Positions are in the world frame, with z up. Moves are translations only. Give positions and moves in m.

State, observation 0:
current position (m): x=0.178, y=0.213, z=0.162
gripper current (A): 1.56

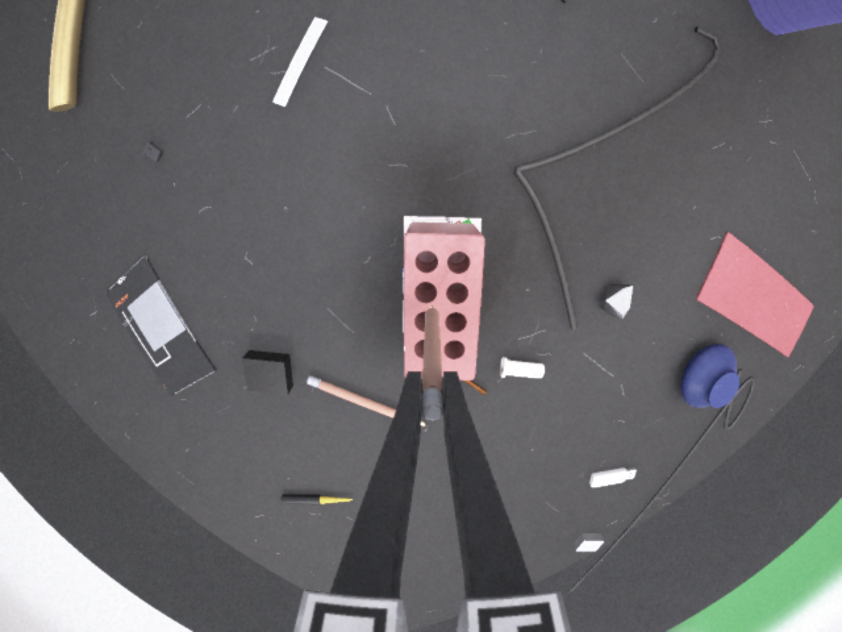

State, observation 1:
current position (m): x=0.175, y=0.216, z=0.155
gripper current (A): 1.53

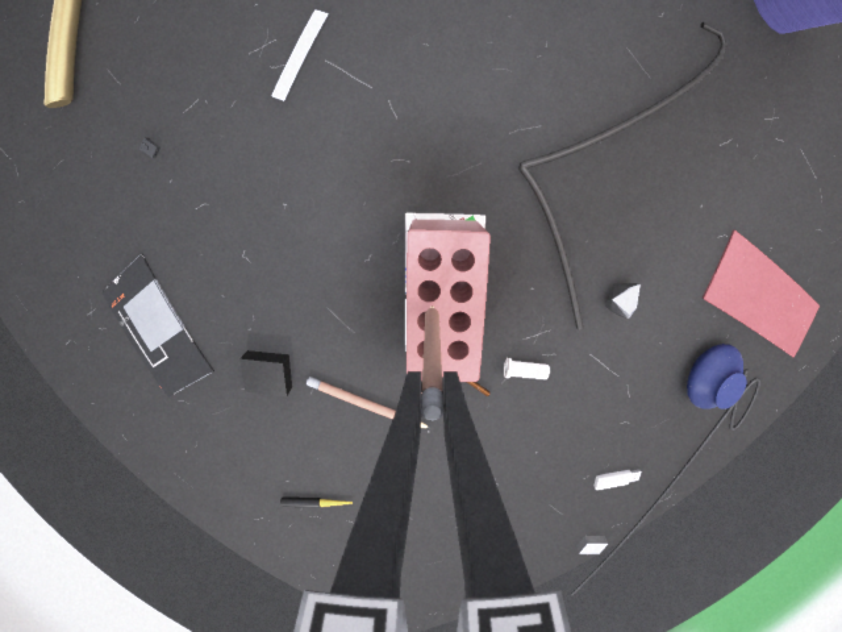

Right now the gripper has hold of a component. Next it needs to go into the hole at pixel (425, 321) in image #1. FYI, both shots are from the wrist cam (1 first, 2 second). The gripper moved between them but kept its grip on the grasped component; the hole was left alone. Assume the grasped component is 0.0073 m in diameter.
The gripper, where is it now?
x=0.175, y=0.216, z=0.155
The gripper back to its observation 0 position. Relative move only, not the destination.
x=0.003, y=-0.003, z=0.007
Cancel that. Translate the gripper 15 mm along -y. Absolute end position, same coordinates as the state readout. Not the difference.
x=0.175, y=0.201, z=0.155
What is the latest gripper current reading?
1.53 A
